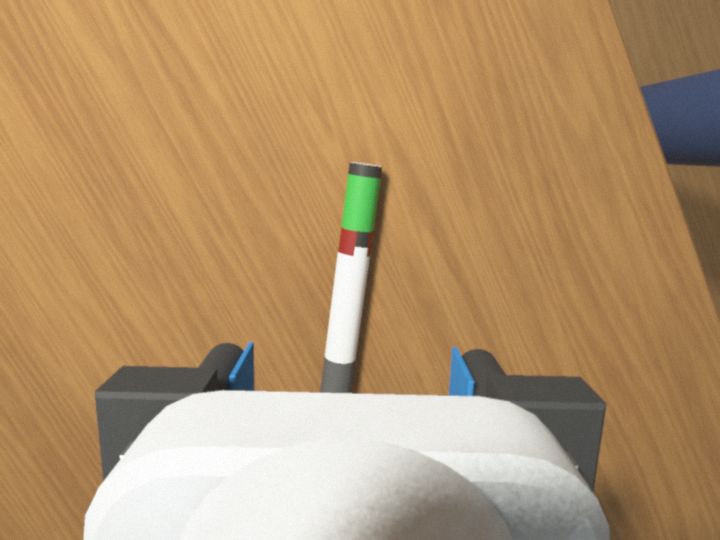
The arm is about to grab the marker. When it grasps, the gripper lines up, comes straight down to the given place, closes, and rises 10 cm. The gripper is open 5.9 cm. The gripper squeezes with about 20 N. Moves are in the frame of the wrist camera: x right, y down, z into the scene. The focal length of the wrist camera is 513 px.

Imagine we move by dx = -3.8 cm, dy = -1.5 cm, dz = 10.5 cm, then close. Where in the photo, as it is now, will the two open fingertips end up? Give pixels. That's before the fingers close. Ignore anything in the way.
(223, 301) and (339, 304)

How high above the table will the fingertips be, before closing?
1.0 cm

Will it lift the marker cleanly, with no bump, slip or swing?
No.
